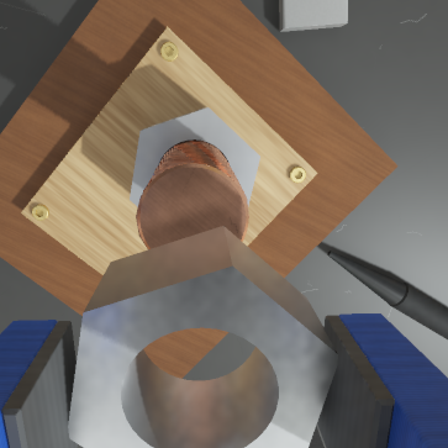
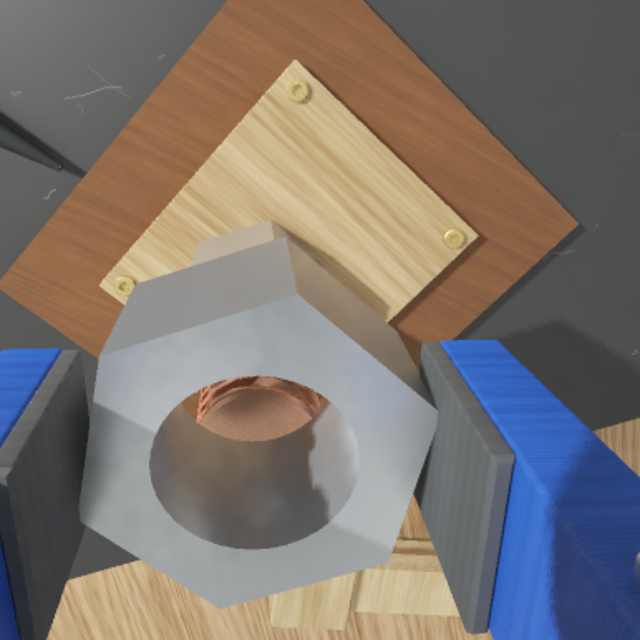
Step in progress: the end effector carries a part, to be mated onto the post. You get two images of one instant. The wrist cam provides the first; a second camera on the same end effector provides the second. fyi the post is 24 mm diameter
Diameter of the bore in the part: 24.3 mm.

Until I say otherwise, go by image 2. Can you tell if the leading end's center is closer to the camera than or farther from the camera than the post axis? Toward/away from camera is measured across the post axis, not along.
closer

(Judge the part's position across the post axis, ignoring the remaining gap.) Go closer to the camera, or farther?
Farther.
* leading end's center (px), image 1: (199, 329)
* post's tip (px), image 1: (193, 220)
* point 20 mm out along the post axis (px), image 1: (192, 253)
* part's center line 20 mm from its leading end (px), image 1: (200, 395)
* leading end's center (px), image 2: (253, 373)
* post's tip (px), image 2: (259, 447)
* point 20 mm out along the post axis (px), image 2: (262, 540)
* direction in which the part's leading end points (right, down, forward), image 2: [-0.03, -0.31, 0.95]
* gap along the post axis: 9 mm
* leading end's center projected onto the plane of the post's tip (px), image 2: (253, 345)
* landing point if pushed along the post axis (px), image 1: (199, 309)

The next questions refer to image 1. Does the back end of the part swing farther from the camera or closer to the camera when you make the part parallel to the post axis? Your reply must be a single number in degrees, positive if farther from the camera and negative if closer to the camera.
0.0
